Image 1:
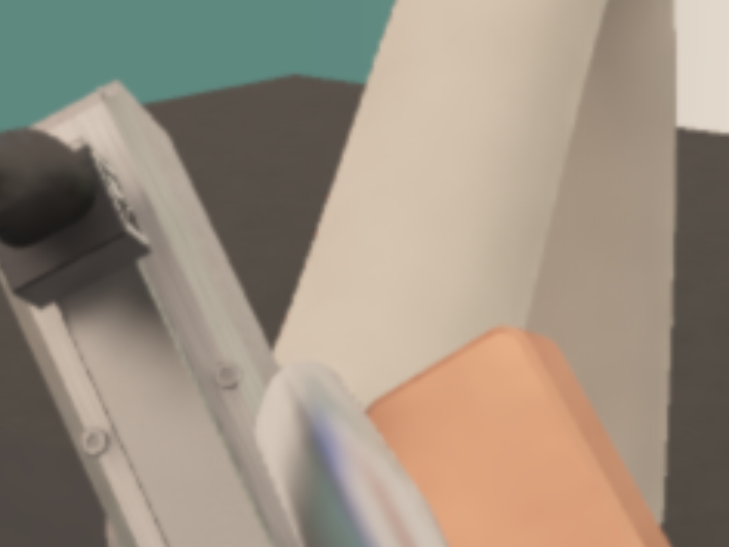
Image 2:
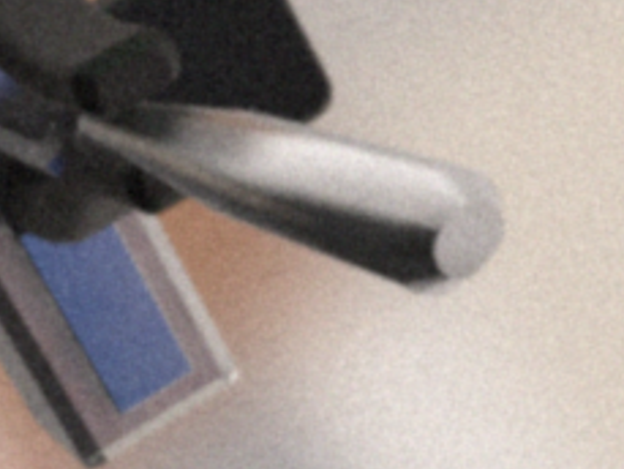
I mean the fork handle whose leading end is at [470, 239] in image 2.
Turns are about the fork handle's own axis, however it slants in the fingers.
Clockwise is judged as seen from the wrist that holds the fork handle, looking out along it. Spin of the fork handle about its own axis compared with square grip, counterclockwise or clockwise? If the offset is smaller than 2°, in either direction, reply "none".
clockwise
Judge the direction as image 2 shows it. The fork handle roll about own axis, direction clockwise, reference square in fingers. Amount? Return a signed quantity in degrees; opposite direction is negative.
-20
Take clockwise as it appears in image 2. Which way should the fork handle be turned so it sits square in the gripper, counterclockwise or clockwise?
clockwise
